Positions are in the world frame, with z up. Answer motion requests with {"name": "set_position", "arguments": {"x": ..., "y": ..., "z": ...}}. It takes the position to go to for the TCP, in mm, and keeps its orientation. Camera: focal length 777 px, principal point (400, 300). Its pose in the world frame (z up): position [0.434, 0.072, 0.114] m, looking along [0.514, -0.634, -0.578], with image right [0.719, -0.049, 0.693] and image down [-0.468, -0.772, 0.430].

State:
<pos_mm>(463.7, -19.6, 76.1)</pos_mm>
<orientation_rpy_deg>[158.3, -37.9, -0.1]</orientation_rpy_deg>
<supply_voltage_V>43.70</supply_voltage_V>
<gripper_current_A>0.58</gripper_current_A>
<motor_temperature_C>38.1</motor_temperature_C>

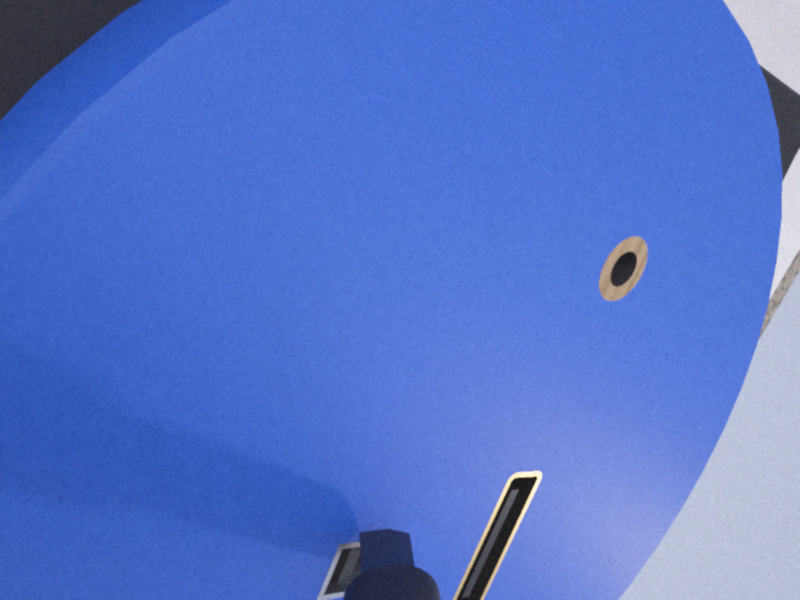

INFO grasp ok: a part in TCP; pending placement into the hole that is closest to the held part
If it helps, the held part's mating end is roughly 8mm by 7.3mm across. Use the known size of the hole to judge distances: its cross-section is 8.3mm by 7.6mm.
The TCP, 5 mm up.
{"name": "set_position", "arguments": {"x": 463.7, "y": -19.6, "z": 81.1}}
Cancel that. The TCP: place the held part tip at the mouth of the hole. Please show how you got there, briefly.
Now at (463.7, -19.6, 76.1)
Move by (-4.3, -3.2, -3.1)
x: 463.7 - 4.3 = 459.4
y: -19.6 - 3.2 = -22.8
z: 76.1 - 3.1 = 73.0
Answer: {"name": "set_position", "arguments": {"x": 459.4, "y": -22.8, "z": 73.0}}
